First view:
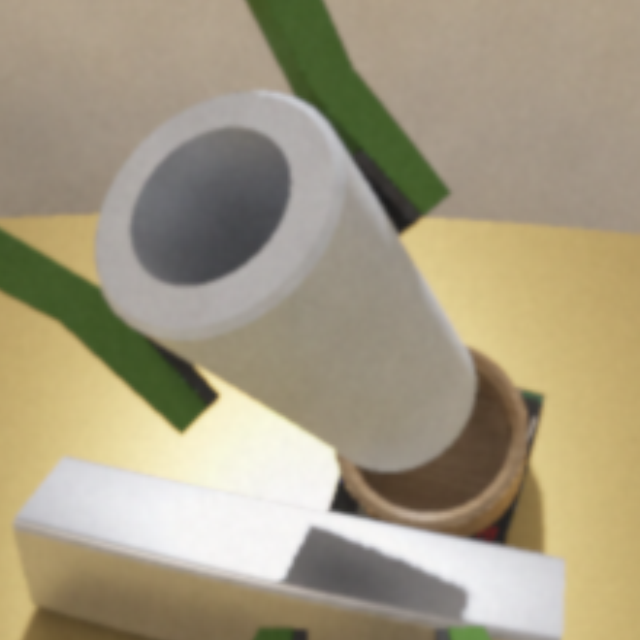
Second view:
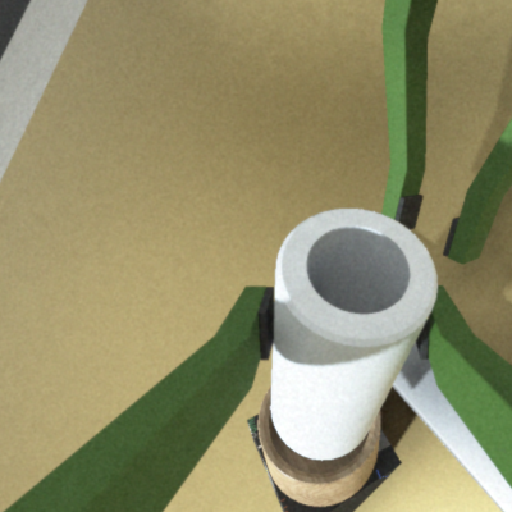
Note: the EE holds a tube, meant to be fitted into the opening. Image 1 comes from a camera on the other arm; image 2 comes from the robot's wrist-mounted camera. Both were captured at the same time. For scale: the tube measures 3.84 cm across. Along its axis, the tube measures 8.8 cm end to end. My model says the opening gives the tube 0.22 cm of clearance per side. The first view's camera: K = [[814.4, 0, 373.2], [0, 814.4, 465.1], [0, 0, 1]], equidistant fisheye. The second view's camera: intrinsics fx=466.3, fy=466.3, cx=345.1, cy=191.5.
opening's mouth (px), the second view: (319, 415)
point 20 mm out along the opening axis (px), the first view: (421, 408)
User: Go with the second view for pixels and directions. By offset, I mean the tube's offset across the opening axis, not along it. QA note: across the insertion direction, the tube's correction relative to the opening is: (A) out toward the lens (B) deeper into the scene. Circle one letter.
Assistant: B
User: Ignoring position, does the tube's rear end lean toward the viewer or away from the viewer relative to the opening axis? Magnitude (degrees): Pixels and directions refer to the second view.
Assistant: 6.2 deg toward
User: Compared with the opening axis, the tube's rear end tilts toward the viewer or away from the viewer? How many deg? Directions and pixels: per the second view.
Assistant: 6.2 deg toward
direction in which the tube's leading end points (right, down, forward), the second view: [-0.13, 0.68, 0.72]
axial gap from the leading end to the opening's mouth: 0.0261 m
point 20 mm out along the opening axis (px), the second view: (317, 392)
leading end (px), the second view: (323, 401)
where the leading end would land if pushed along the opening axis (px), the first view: (405, 420)
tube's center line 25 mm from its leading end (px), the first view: (357, 353)
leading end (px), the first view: (392, 388)
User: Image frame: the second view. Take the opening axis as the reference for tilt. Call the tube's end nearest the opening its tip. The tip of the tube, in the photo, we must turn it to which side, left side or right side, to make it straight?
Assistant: right
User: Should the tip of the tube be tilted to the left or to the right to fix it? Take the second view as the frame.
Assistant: The tip should be tilted to the right.
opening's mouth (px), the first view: (428, 430)
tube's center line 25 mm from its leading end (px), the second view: (330, 374)
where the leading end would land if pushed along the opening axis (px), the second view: (325, 431)
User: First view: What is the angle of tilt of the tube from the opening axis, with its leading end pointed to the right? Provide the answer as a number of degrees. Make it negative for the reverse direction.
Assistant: +9.0
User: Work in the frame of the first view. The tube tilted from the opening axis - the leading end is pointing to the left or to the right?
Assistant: right
